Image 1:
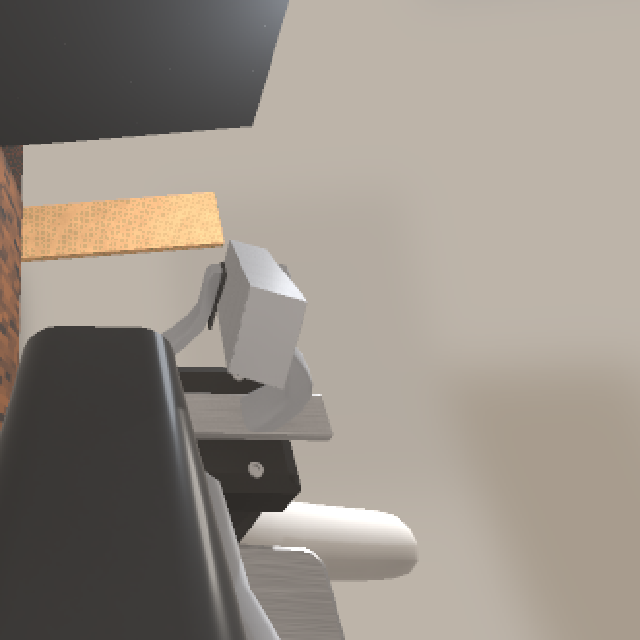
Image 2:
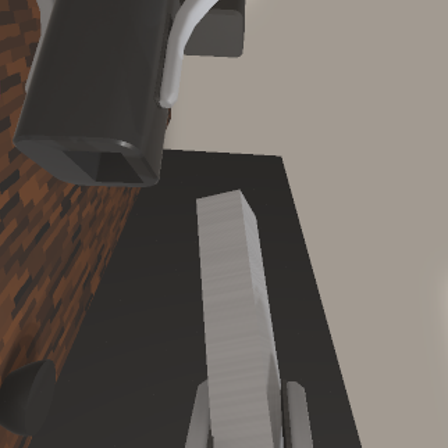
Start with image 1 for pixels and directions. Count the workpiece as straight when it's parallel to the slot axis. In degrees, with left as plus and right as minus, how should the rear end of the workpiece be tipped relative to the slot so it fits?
+6.4°

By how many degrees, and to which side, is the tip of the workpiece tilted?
6.4° to the left

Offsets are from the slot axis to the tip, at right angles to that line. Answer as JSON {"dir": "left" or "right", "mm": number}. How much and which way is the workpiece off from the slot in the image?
{"dir": "right", "mm": 28.8}

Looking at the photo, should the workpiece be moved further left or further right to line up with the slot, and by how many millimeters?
Further left, 28.8 mm

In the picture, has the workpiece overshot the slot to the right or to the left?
It has overshot to the right.

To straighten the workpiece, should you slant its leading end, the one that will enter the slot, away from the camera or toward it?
away

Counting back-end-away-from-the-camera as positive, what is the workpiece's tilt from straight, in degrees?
11.4 degrees
